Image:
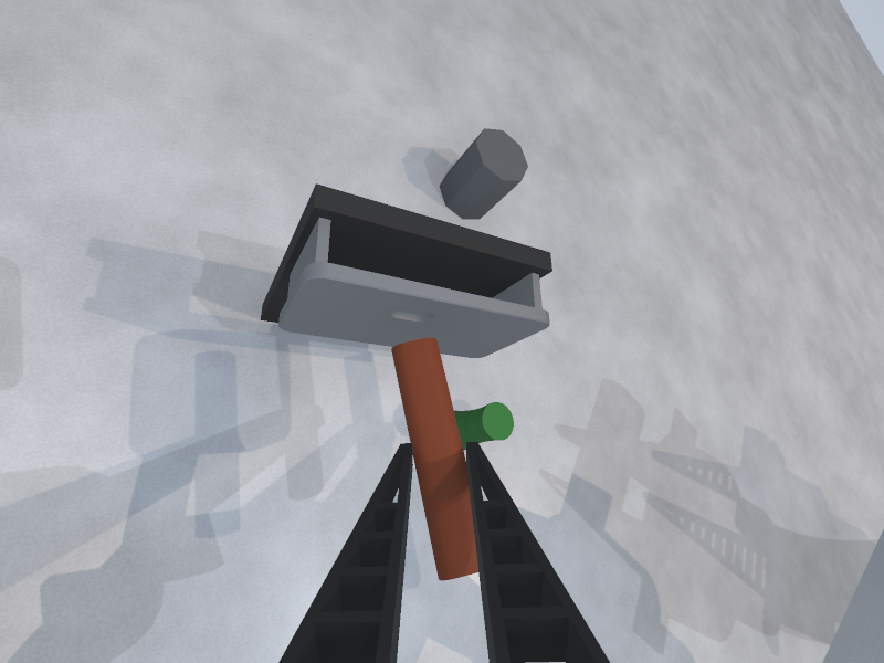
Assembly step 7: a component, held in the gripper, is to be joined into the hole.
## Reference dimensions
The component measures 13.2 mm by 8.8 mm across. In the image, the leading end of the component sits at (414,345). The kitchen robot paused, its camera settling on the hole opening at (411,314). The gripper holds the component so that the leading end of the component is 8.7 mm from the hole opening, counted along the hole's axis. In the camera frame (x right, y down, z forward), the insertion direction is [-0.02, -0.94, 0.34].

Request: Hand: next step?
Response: Swing the component's tail end 12 degrees left, pivoting on its tip. Turn it 28 degrees clockwise, as seen from its tail end. Shift the component 1.0 mm left and 1.4 mm toward the camera. Then push it straight in.
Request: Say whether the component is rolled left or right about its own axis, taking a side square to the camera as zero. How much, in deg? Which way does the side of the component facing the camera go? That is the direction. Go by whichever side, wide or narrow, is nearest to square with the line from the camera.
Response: 1 degree right
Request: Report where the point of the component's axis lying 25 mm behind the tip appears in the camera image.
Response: (433,432)
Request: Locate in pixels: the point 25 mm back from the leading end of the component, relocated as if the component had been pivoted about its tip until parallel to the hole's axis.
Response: (413,434)
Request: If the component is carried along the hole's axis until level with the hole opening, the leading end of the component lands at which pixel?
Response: (414,316)
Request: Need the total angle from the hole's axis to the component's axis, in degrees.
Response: 12
